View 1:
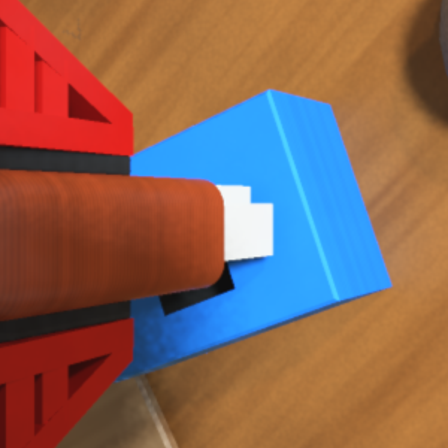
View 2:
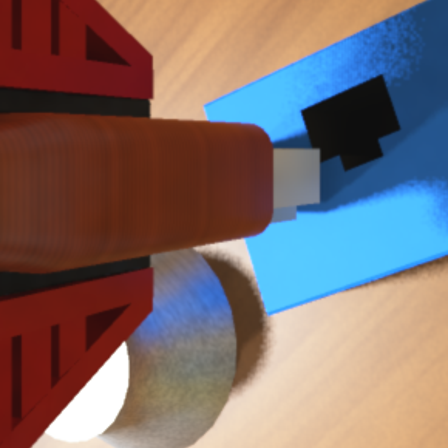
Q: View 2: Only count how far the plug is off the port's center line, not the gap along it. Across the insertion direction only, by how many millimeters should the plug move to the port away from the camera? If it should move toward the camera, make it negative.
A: -8.4 mm

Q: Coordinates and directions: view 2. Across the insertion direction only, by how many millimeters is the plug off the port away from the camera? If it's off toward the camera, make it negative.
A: +8.4 mm

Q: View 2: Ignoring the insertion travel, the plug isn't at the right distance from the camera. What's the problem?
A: It's too far from the camera.

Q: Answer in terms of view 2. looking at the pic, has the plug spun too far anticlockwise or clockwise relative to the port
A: clockwise

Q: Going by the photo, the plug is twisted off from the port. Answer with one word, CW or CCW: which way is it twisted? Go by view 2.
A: CW

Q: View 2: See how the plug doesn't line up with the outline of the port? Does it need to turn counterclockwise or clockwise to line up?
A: counterclockwise

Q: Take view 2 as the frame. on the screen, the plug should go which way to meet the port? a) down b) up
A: b
